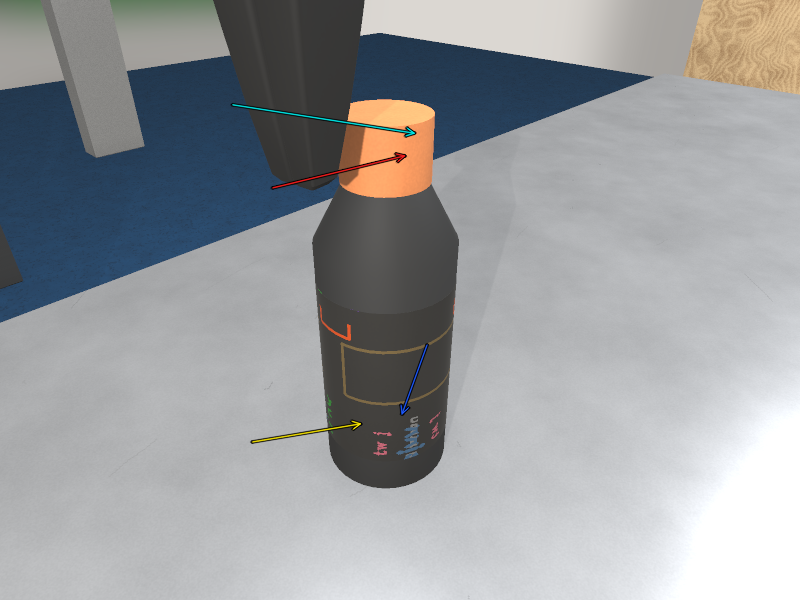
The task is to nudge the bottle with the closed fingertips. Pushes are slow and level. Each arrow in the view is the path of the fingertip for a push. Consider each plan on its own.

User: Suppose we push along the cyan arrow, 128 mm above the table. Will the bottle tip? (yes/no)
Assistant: yes

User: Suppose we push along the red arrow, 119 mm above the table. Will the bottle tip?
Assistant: Yes
